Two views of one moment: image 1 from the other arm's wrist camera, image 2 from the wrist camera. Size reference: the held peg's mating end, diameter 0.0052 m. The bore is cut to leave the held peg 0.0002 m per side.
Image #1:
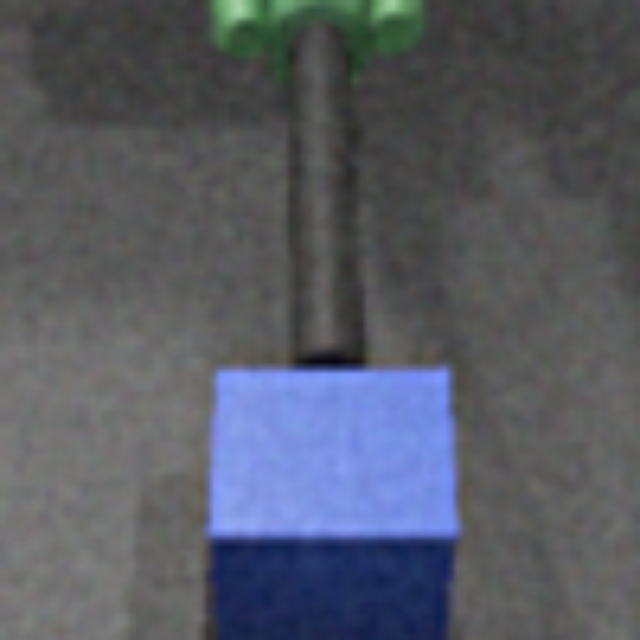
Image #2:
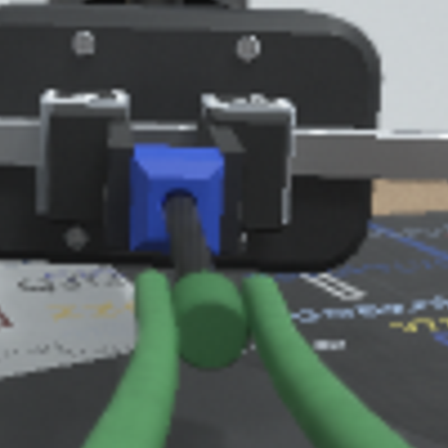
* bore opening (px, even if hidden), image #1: x=328, y=424
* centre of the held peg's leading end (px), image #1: x=329, y=378
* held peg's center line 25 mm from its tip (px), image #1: x=322, y=170
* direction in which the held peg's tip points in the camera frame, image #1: [-0.03, 0.72, -0.69]
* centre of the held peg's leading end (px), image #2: x=179, y=211
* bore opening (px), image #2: x=178, y=206
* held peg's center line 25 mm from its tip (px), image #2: x=192, y=260
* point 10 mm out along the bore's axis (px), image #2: x=182, y=219
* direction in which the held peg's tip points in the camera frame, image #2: [0.07, -0.27, 0.96]
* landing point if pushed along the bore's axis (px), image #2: x=178, y=206
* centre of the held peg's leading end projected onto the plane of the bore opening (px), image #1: x=329, y=422

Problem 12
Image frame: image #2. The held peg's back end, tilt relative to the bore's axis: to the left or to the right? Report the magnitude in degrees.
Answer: 1.1° right

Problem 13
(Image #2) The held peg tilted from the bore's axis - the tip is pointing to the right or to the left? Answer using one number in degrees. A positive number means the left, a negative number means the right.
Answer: 1.1

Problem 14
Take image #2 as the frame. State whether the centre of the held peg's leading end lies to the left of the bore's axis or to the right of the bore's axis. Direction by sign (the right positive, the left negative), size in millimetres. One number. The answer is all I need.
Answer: 0

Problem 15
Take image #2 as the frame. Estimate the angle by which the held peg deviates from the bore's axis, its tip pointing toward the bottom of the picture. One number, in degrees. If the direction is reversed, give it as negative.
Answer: -4.1

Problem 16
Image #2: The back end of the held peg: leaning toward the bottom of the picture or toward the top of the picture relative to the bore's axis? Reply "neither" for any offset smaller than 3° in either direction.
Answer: down

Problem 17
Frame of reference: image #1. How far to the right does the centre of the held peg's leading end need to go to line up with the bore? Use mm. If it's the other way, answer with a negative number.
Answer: 0

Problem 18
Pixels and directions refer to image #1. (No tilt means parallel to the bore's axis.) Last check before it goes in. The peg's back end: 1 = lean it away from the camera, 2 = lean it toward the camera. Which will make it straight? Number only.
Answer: 2

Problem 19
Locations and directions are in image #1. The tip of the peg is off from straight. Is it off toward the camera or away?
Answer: toward

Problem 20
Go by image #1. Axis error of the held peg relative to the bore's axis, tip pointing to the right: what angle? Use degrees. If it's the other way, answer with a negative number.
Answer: 1.2

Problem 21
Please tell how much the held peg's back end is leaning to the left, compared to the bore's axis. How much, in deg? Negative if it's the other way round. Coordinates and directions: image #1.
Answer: 1.2
